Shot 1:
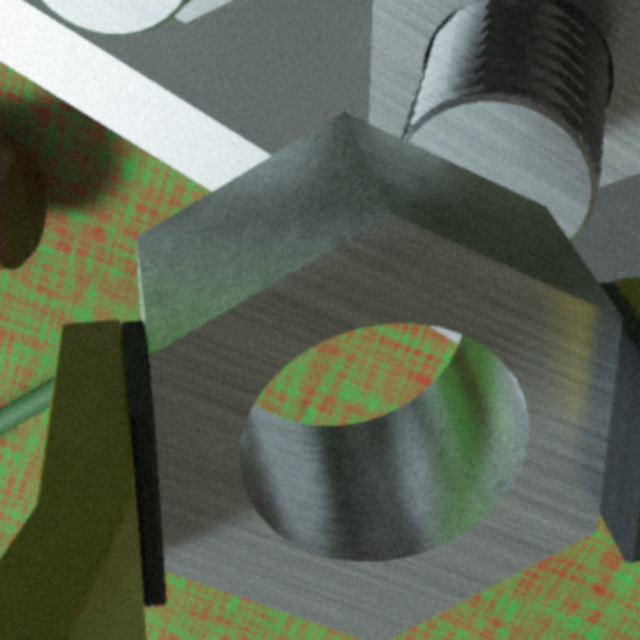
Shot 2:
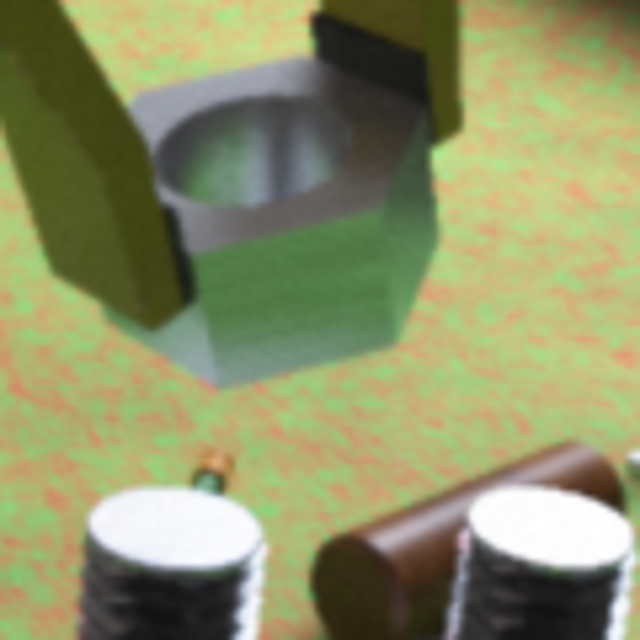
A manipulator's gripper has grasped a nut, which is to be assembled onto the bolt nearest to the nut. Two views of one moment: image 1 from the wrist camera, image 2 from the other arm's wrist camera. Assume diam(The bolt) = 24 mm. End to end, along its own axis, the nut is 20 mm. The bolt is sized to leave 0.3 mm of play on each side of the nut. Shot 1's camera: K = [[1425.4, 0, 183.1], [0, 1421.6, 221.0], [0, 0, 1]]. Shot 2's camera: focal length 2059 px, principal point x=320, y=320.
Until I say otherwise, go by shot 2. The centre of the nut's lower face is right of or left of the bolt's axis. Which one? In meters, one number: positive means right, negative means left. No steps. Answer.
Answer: 0.0095
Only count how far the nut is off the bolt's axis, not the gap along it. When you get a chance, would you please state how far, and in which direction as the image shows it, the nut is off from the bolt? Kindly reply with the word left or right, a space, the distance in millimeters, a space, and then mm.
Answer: right 9.5 mm
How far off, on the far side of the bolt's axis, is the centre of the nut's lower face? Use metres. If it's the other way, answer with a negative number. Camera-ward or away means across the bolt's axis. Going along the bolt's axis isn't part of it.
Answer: 0.0060
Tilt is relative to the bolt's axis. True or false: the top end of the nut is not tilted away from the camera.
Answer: True
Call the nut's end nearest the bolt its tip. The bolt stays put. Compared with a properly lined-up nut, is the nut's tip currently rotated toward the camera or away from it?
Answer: The tip is rotated 17° away from the camera.
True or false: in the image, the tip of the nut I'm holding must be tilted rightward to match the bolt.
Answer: False
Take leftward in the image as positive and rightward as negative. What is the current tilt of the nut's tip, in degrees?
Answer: -13°
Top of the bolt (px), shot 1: x=492, y=187
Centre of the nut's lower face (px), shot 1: x=341, y=321
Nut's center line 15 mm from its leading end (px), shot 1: x=371, y=411
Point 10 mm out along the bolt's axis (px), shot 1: x=482, y=232
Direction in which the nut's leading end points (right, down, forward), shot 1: [-0.08, -0.46, 0.88]
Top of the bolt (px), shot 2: x=174, y=526
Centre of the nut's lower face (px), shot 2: x=274, y=281
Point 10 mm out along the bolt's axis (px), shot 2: x=181, y=456
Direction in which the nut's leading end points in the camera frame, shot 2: [0.12, 0.79, 0.60]
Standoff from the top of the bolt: 0.0329 m
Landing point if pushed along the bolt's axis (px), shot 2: x=248, y=513
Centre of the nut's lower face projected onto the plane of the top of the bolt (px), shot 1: x=396, y=161
